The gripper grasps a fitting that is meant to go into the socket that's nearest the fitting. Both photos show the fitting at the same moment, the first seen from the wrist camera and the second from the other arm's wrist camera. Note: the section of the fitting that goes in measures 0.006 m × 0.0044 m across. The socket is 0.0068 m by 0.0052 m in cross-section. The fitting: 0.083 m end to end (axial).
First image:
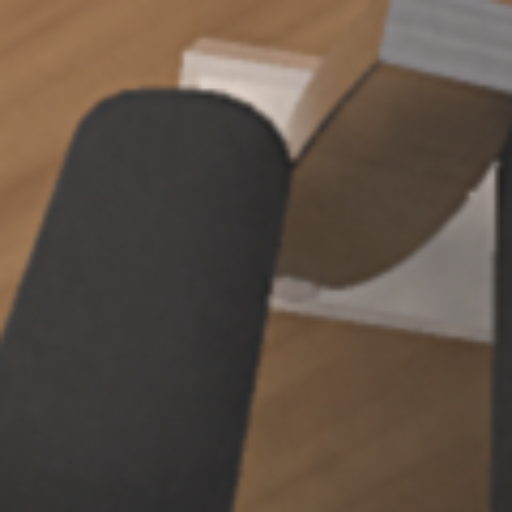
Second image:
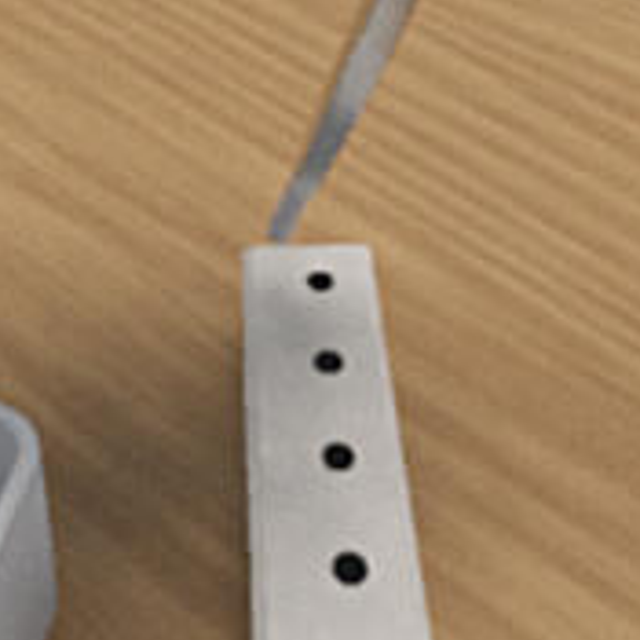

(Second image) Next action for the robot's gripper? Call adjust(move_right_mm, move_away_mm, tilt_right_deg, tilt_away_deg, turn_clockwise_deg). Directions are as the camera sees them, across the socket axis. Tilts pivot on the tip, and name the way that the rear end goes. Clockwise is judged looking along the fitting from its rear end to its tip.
adjust(7.3, 1.1, -21, 4, -4)

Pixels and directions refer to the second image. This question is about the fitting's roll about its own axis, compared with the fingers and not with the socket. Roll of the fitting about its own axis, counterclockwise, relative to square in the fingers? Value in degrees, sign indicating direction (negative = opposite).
-10.0
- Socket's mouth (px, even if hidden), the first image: [300, 176]
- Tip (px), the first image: [289, 277]
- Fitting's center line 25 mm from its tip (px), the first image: [320, 235]
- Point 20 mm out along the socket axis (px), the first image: [290, 215]
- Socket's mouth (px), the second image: [320, 281]
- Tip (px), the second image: [277, 234]
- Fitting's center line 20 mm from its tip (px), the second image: [321, 142]
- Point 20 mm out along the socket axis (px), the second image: [322, 182]
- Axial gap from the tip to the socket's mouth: 10.2 mm
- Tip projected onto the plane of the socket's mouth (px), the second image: [277, 284]
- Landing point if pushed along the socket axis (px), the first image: [294, 254]

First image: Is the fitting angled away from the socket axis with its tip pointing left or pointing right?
Left

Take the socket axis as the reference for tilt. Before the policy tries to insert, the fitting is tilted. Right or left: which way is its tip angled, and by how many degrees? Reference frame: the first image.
Left, 7.8 degrees
